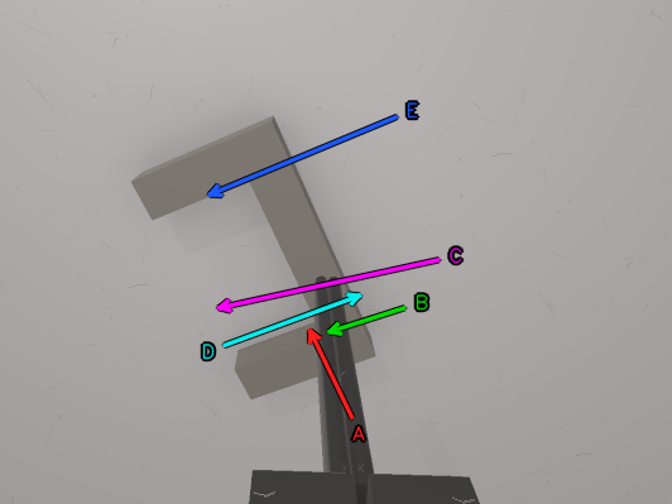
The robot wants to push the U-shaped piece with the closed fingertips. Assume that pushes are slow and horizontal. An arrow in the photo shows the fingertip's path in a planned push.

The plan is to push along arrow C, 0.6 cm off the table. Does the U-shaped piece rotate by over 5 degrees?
Yes.

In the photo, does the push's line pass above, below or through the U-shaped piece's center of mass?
Below it

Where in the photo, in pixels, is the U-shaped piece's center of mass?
[279, 259]

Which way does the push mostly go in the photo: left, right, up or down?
left

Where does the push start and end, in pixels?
From [438, 259] to [219, 307]
